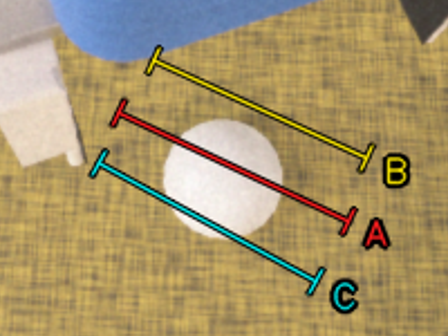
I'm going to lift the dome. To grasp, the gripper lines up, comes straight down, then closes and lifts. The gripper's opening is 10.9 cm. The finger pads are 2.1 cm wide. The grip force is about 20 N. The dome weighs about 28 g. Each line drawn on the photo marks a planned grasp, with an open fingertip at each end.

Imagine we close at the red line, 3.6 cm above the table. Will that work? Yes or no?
No
